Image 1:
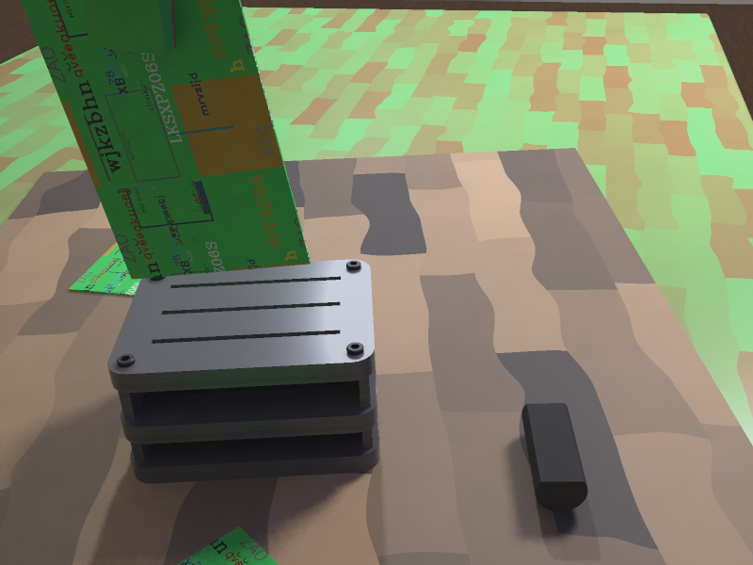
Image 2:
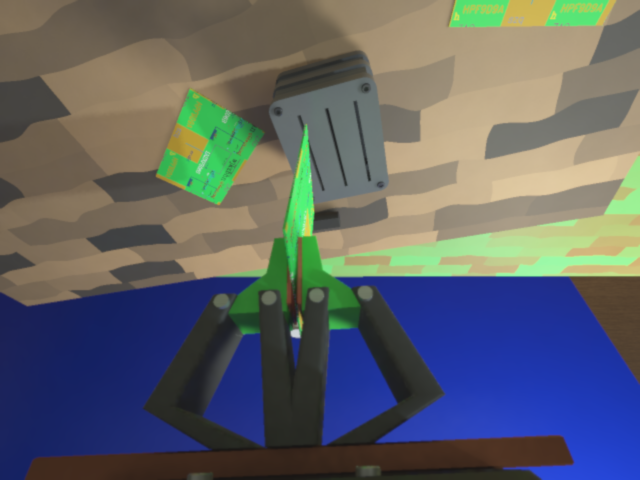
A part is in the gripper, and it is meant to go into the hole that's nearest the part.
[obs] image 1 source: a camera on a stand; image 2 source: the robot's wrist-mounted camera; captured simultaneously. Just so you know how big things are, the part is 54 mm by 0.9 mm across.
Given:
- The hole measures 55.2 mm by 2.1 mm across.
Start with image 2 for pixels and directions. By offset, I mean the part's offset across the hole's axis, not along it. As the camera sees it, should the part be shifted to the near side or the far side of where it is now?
the far side

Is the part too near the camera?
Yes

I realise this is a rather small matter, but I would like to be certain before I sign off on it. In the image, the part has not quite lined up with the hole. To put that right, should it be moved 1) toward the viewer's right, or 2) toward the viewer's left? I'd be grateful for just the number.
1

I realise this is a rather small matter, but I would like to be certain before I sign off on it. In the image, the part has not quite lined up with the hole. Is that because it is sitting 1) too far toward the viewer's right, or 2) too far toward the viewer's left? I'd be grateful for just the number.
2

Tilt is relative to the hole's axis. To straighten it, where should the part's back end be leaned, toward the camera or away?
It should be leaned away from the camera.

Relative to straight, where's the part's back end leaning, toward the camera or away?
It's leaning toward the camera.

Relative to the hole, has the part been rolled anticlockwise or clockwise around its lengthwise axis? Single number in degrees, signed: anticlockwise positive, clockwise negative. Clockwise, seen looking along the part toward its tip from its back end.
-11.6

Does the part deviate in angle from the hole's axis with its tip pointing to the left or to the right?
right

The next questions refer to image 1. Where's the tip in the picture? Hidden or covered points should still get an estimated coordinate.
x=219, y=271

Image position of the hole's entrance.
x=245, y=336

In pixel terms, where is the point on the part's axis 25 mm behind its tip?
x=192, y=191

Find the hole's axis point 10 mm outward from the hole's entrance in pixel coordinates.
x=241, y=307

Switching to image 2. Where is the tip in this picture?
x=309, y=172

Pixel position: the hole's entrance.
x=312, y=157

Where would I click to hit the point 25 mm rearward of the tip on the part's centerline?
x=306, y=196

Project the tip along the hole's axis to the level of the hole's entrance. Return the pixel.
x=310, y=150

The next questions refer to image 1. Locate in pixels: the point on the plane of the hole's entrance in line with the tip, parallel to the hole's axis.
x=229, y=337

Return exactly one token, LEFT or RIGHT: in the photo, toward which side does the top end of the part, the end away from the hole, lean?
LEFT
